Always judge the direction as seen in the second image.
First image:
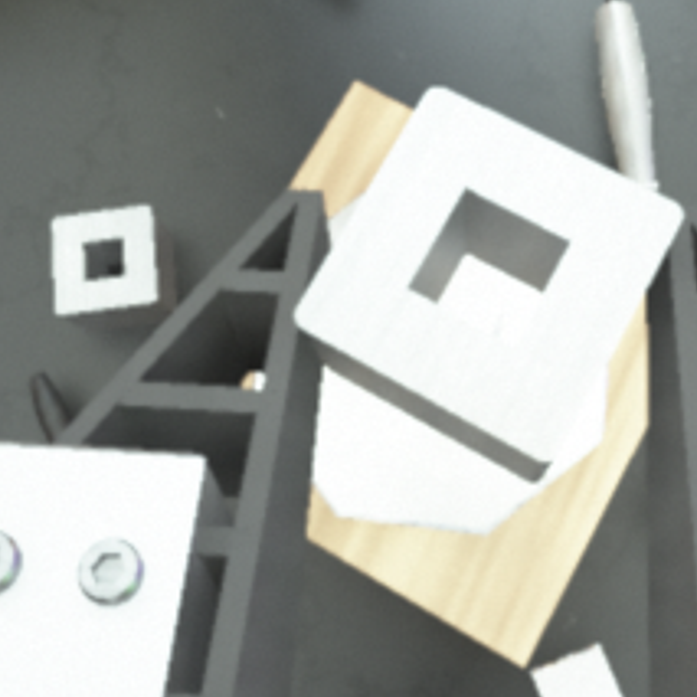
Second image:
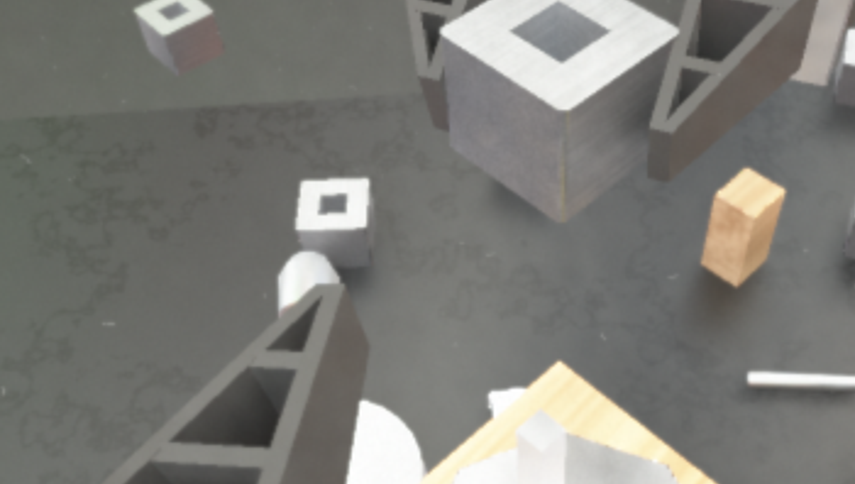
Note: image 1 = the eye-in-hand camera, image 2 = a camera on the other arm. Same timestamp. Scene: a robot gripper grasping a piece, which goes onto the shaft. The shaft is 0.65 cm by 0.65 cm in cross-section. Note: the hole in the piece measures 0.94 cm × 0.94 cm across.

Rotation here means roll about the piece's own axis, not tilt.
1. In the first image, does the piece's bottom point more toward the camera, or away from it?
away

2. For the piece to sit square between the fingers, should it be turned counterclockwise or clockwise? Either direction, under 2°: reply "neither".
counterclockwise

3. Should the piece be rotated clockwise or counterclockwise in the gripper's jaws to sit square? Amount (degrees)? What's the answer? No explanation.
counterclockwise, 26°

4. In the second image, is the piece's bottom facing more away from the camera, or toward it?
away
